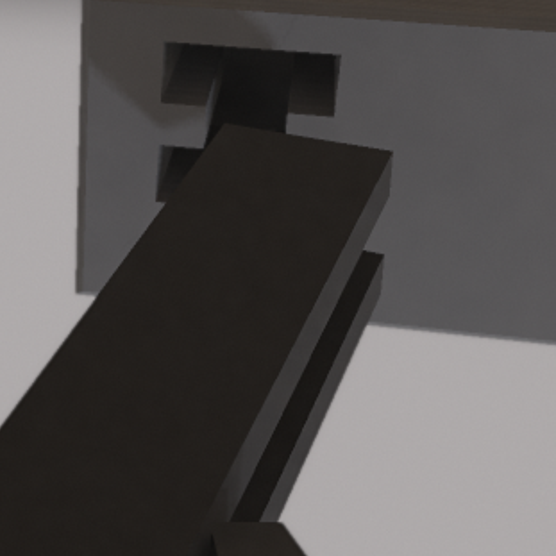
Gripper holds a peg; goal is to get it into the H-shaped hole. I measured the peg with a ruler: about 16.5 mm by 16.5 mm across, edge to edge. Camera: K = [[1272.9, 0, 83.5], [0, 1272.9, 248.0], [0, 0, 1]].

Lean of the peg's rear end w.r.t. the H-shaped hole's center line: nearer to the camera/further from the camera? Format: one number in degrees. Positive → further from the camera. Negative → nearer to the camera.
10.7

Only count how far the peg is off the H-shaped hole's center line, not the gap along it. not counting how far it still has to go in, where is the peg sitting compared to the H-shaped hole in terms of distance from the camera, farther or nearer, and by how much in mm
farther, 2.5 mm

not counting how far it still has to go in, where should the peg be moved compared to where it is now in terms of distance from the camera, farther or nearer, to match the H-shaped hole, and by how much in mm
nearer, 2.5 mm

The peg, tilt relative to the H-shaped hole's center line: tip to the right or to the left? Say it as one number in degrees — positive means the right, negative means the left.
14.1

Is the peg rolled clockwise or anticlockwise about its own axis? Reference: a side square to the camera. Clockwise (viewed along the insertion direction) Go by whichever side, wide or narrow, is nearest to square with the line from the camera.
Anticlockwise

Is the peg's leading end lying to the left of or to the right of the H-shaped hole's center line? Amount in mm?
7.3 mm right

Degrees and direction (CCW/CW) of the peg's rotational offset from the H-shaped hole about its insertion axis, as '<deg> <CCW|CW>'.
1.9 CCW

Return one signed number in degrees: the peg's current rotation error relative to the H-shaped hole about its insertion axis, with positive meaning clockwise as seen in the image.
-1.9
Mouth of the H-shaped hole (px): (244, 131)
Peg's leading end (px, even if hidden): (307, 203)
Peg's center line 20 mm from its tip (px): (239, 319)
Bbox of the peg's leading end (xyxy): [238, 130, 382, 275]
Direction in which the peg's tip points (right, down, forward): [0.42, -0.53, 0.73]
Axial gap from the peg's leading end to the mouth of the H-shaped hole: 11.5 mm
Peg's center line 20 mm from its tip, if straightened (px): (300, 296)
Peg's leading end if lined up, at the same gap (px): (236, 171)
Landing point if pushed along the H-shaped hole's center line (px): (310, 161)
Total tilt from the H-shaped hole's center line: 17.7°
